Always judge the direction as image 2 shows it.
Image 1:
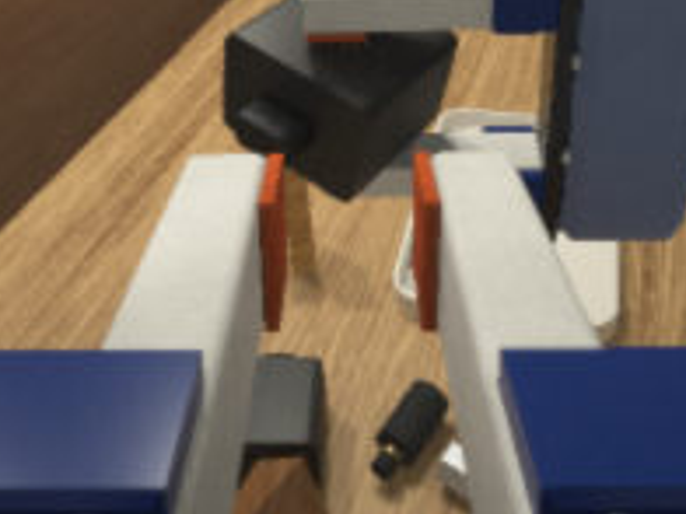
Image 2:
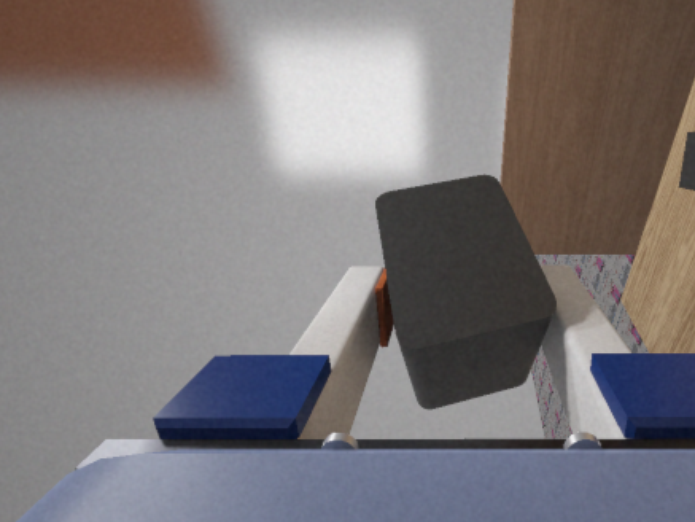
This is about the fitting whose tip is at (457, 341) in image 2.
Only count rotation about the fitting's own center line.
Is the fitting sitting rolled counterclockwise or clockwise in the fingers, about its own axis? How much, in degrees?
14.1° counterclockwise
